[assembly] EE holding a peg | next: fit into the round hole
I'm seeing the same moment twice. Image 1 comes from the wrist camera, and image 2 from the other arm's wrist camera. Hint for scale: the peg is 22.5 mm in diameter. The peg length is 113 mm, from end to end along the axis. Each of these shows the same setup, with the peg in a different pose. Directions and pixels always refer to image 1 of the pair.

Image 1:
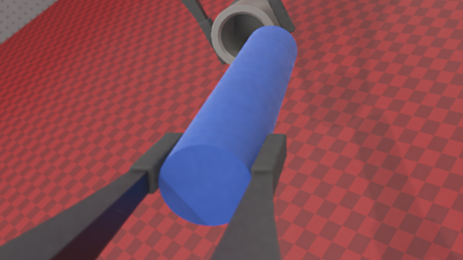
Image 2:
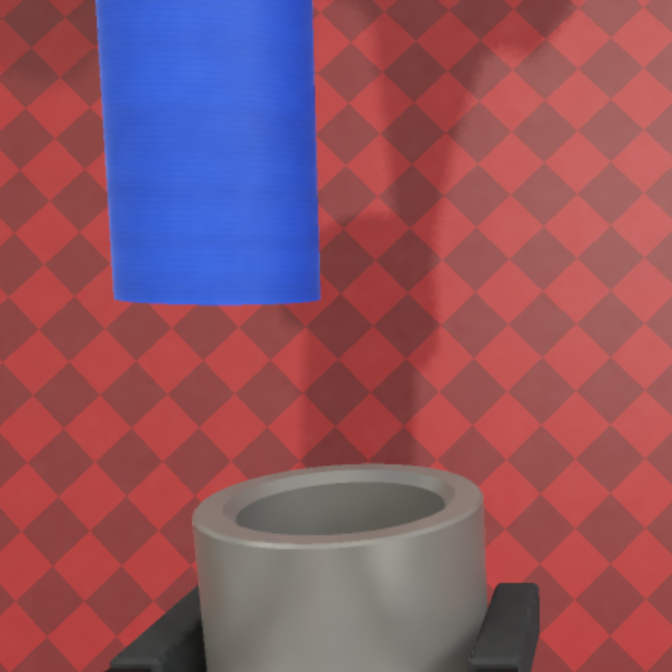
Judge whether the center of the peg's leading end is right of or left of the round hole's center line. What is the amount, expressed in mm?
17 mm right

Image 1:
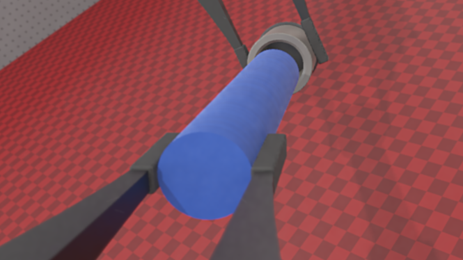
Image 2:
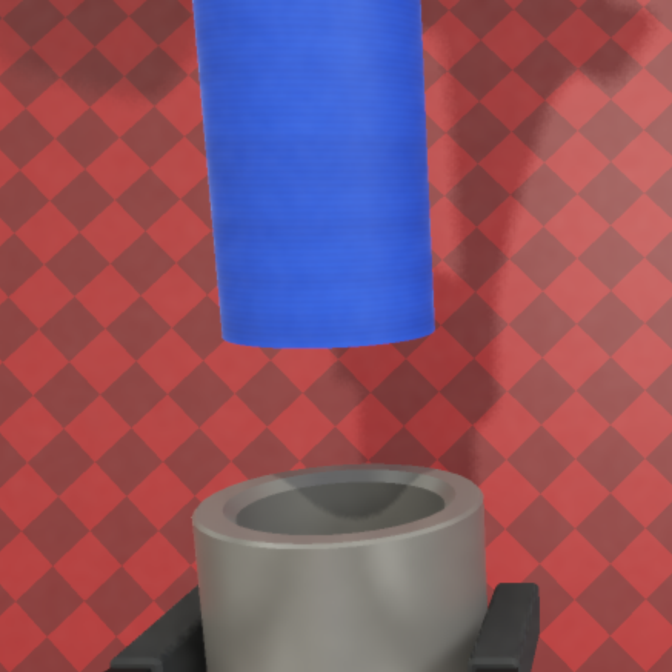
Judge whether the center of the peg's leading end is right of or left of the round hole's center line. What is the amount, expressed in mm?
0 mm

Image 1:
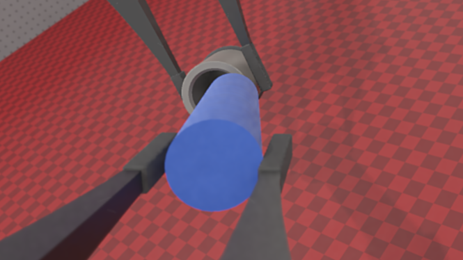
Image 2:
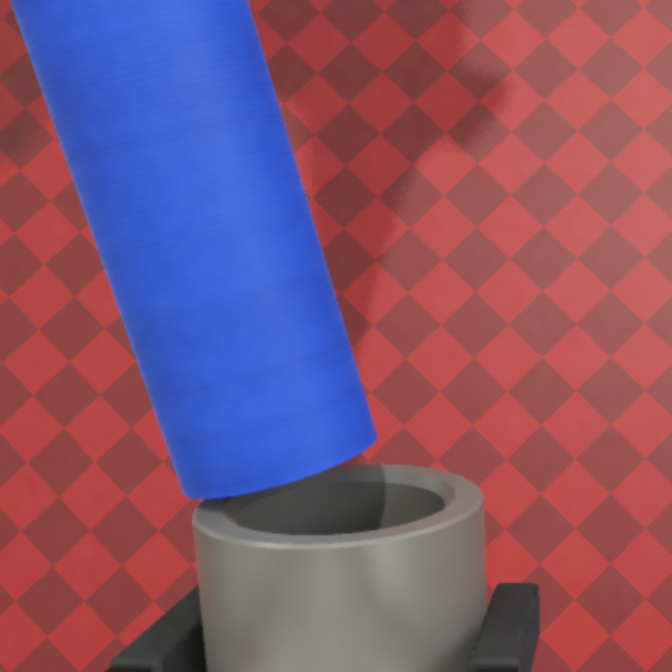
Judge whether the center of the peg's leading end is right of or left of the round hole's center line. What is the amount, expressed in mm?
8 mm right

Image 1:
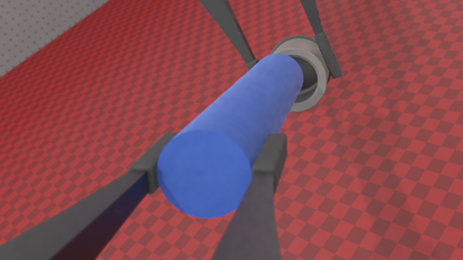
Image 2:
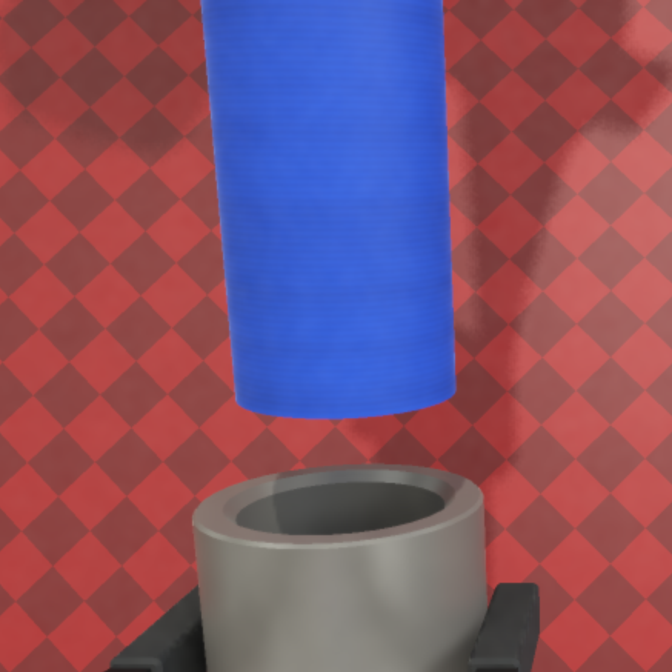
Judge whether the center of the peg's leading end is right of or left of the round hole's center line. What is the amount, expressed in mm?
5 mm left
